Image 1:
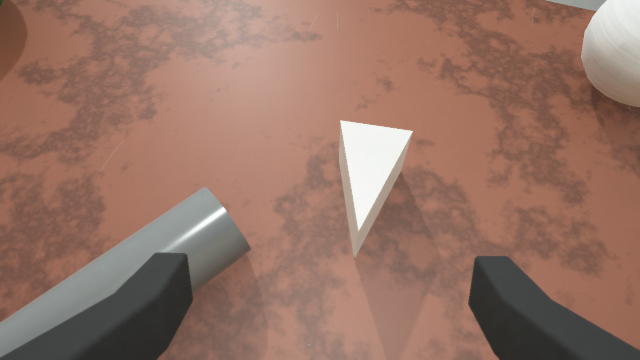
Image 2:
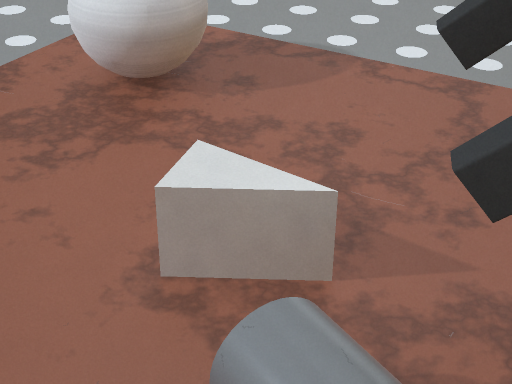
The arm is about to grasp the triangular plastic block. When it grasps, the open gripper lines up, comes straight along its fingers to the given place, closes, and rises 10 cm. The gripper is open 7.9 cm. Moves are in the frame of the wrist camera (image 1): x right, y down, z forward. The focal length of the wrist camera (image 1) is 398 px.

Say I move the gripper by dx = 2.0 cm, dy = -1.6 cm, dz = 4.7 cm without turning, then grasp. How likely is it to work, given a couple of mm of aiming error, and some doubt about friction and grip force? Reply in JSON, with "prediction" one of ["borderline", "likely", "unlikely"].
{"prediction": "borderline"}

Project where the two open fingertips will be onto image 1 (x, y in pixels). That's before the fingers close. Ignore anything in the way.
[277, 209] and [476, 210]

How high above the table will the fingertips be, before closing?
3.9 cm
